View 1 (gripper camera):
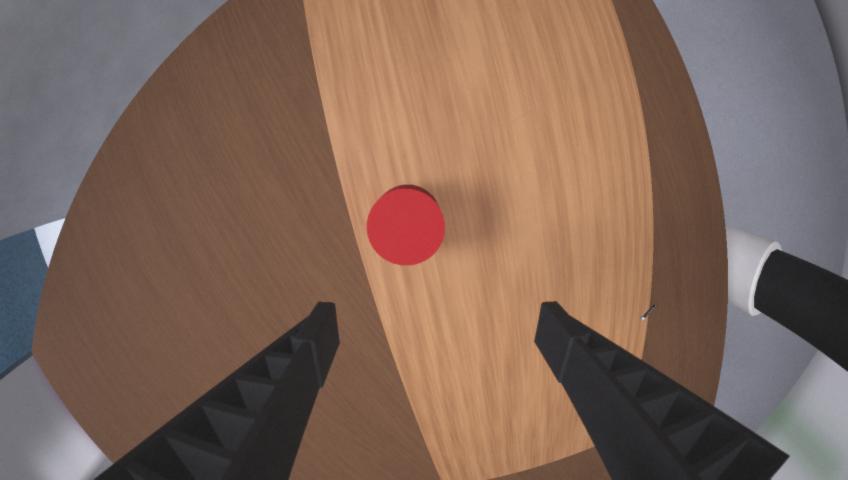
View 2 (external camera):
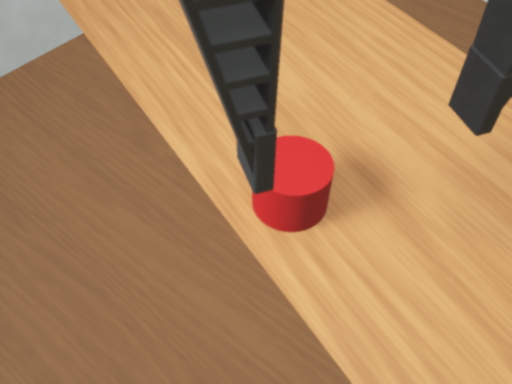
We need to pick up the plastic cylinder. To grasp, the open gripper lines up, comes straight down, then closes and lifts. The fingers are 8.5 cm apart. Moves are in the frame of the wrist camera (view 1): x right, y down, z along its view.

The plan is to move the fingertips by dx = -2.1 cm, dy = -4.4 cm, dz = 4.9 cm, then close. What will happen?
It's held firmly, and lifts cleanly.

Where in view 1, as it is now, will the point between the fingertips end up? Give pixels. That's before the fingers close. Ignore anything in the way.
(398, 224)

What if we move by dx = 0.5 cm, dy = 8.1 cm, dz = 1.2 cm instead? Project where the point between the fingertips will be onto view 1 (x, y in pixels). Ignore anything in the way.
(444, 457)

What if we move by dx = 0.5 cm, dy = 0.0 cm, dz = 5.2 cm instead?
(443, 301)

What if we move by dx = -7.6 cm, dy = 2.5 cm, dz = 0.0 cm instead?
(275, 369)

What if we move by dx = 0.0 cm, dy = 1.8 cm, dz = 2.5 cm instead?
(437, 346)

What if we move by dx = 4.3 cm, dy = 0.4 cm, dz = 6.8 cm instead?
(501, 301)

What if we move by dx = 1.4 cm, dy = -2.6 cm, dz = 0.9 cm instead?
(470, 260)

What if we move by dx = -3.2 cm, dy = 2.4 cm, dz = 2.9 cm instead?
(374, 354)

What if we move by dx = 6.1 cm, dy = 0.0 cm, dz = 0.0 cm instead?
(576, 319)
